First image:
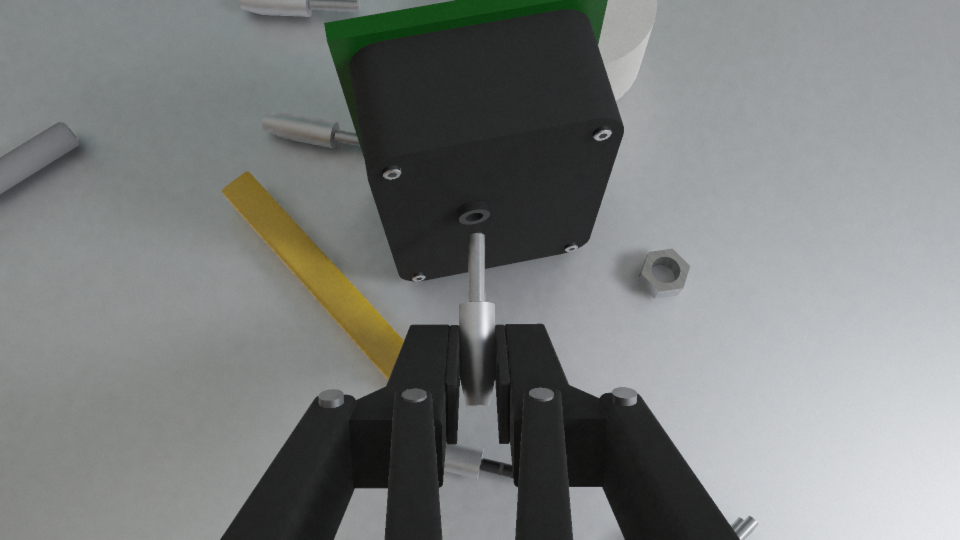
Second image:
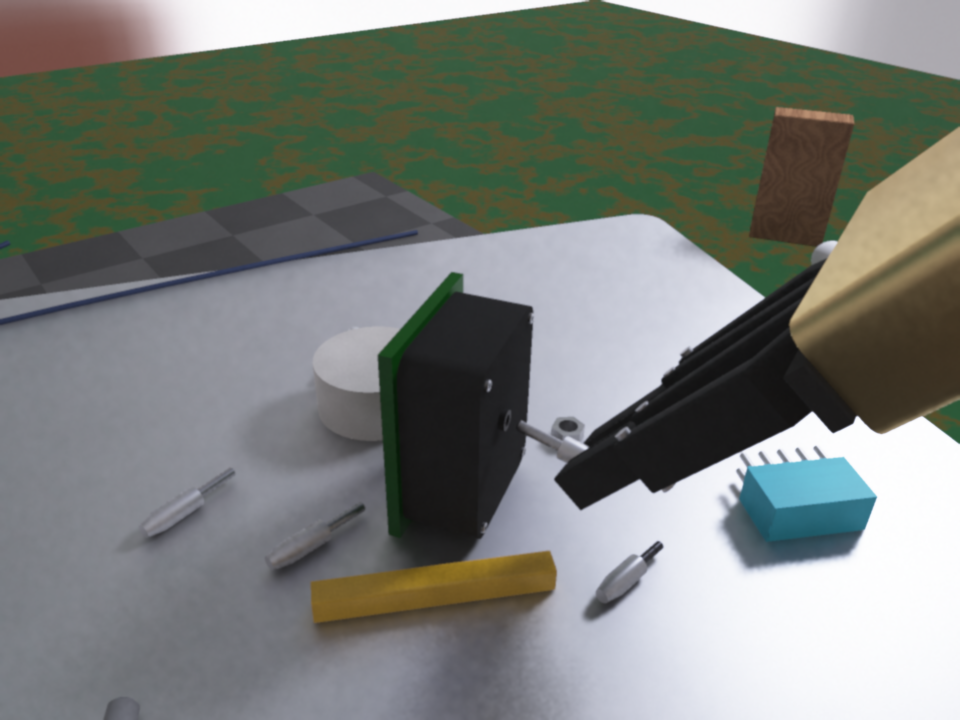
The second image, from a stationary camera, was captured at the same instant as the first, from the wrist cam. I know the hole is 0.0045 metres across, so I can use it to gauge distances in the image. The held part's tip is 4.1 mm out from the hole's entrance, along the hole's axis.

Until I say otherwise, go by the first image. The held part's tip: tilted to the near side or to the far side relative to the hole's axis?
Near side
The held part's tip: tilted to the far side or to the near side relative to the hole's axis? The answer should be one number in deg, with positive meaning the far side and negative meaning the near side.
-7
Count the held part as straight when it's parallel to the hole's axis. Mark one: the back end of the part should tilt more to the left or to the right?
right
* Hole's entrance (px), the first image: (474,216)
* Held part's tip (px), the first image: (476,233)
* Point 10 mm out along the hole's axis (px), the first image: (482,253)
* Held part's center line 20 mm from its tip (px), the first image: (477,313)
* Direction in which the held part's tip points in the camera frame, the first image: [-0.01, -0.97, 0.23]
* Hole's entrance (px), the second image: (507,420)
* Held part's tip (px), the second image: (518,425)
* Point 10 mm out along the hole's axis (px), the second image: (534,426)
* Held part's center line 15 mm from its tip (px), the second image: (555,443)
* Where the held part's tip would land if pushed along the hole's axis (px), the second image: (507,422)
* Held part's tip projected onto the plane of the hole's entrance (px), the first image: (473,218)
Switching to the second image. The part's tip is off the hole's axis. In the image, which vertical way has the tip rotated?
Up
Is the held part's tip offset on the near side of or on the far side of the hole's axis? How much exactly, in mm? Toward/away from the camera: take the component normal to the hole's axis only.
0.2 mm to the far side
